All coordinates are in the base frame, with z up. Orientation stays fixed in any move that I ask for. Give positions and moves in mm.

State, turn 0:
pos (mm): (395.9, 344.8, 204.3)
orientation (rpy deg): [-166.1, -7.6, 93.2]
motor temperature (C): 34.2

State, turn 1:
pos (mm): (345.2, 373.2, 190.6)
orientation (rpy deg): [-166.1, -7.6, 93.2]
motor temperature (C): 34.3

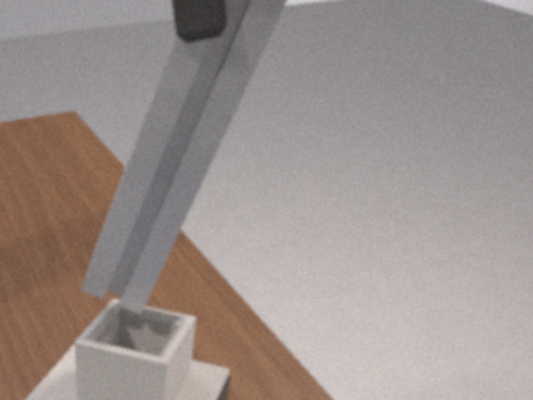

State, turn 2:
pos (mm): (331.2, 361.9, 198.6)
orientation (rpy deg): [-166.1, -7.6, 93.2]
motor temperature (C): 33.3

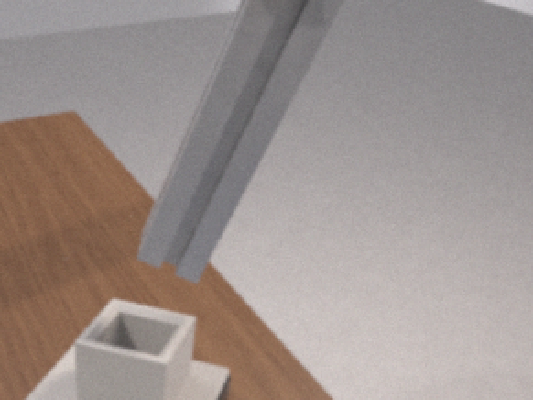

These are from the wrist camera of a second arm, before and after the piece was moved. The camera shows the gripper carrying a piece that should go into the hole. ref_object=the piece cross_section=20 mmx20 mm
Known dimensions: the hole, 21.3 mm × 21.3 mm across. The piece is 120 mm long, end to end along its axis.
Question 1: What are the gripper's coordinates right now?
(331.2, 361.9, 198.6)
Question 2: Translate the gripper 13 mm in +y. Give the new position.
(331.2, 374.9, 198.6)
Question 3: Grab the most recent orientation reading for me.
[-166.1, -7.6, 93.2]
